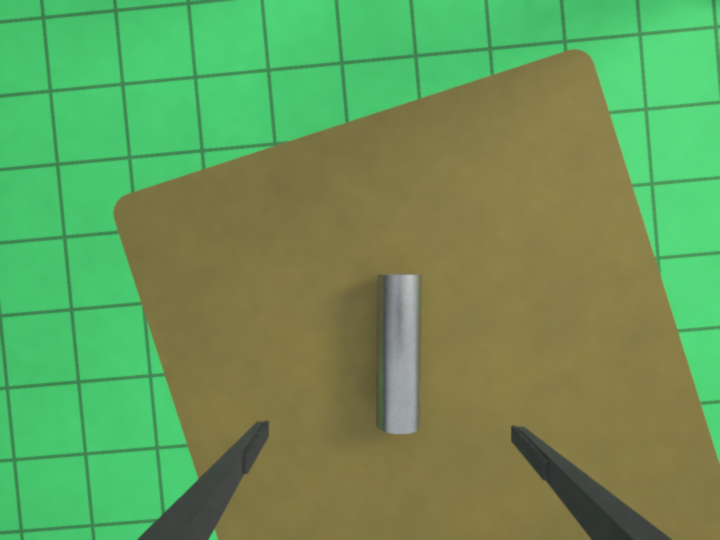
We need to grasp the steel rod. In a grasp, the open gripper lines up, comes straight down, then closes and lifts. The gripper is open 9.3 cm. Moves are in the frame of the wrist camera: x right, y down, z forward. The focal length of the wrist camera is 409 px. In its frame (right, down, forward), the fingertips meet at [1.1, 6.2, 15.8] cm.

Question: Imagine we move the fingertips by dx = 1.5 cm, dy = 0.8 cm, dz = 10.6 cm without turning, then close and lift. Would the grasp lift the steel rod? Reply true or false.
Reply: false

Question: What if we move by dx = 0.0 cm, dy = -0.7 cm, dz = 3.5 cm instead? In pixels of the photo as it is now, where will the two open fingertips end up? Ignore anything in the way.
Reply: [285, 384] and [482, 388]

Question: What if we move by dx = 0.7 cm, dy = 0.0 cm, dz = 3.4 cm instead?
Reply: [299, 400] and [498, 404]

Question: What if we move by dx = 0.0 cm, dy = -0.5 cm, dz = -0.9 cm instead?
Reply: [263, 423] and [519, 428]

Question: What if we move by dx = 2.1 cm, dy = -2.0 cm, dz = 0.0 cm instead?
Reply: [322, 377] and [564, 382]

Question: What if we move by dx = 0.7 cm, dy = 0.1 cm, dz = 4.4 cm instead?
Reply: [304, 396] and [492, 399]

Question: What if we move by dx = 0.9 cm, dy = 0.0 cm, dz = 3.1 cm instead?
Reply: [304, 402] and [506, 406]

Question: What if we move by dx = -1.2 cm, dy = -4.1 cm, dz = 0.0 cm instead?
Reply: [238, 323] and [479, 327]
